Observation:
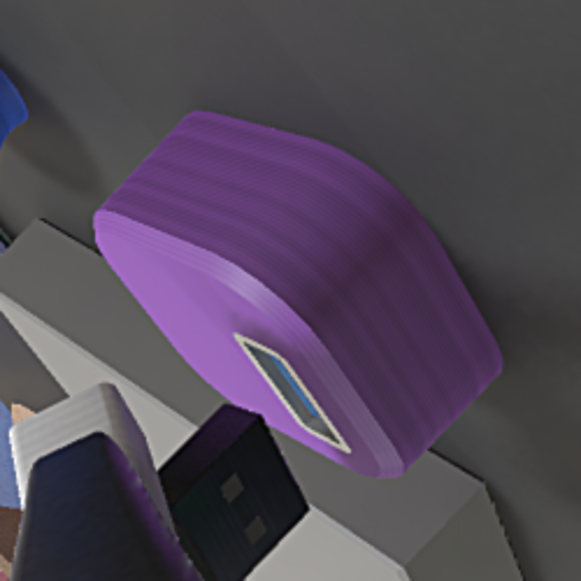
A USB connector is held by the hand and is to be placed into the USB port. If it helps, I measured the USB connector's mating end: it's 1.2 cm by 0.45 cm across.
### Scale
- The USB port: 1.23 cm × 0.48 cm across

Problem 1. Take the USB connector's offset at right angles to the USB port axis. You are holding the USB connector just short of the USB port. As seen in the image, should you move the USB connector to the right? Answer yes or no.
No
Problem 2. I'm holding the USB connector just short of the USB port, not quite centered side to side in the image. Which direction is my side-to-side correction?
Leftward.
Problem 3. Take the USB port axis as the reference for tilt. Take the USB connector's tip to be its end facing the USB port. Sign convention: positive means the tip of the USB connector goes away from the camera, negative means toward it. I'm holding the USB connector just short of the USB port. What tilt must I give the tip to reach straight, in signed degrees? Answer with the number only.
-12
